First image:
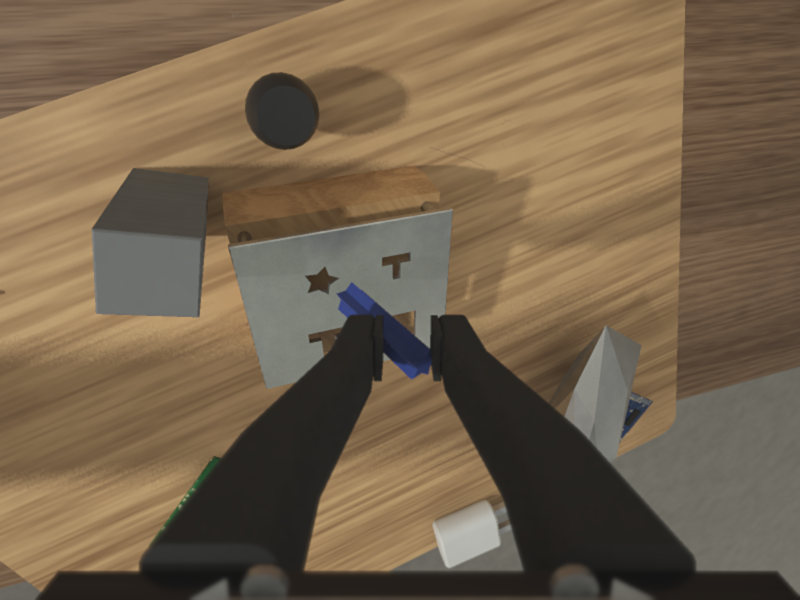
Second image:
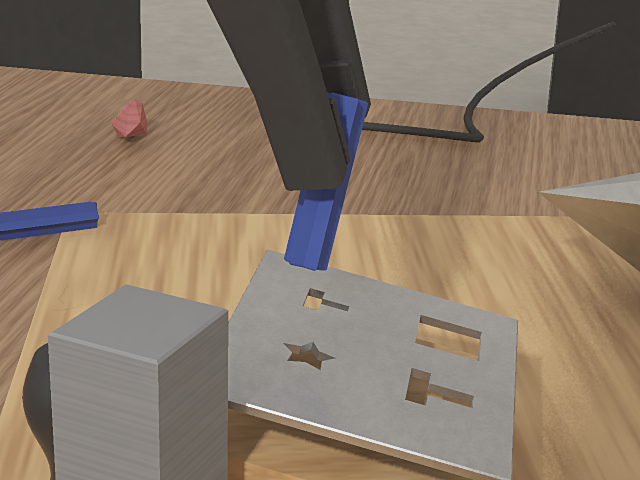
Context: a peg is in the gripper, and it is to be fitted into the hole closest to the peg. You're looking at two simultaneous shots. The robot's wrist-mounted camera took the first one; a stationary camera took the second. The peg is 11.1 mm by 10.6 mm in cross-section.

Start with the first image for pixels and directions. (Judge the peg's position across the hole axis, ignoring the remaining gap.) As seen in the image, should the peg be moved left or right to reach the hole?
Left
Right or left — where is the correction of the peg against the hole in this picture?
Left
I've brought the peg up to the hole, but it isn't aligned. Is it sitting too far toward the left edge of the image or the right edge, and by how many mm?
The right edge, 7.5 mm
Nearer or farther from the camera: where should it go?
farther
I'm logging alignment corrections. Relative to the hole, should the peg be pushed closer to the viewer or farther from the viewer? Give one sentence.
It should be pushed farther from the viewer.
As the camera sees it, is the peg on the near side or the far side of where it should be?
the near side
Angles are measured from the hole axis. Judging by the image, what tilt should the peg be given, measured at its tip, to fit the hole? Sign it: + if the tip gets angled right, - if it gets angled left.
18.8°
